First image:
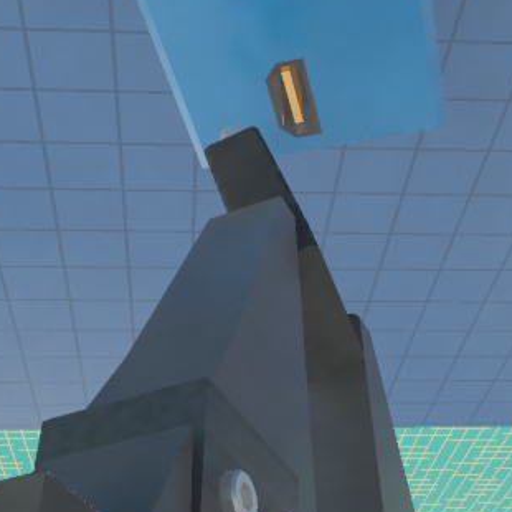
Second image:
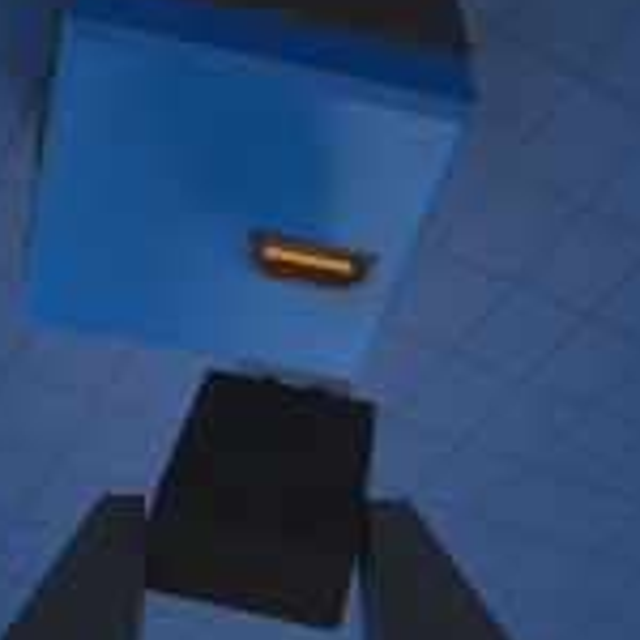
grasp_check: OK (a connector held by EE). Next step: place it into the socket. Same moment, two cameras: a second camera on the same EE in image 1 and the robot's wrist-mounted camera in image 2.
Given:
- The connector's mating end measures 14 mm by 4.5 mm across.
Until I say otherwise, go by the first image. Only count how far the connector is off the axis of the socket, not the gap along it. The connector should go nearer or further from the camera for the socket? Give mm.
Nearer, 1.9 mm.
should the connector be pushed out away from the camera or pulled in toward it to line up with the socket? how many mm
pulled in toward the camera, 1.9 mm
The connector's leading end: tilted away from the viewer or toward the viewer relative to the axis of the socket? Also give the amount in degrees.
17 degrees away
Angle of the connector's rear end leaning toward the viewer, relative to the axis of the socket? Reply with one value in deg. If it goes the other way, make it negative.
17
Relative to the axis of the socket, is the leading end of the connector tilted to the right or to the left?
Left
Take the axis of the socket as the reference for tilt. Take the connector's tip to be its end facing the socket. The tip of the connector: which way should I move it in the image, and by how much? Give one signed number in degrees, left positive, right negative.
-12°
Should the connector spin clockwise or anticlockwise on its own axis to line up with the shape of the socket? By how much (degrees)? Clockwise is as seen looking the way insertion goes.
6 degrees clockwise
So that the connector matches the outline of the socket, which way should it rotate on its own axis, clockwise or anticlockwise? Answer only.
Clockwise
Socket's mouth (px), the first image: (292, 100)
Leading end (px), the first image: (241, 163)
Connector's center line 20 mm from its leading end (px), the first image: (269, 224)
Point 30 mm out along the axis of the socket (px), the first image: (298, 232)
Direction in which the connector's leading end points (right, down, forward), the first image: [-0.22, -0.49, 0.84]
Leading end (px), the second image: (294, 385)
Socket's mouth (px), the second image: (309, 264)
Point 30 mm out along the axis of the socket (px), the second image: (322, 433)
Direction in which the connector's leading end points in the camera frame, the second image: [0.16, -0.46, 0.87]
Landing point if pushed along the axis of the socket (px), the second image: (290, 316)
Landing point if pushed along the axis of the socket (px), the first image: (241, 110)
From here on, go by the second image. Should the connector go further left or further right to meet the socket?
right
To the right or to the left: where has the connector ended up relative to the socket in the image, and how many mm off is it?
To the left, 2.9 mm
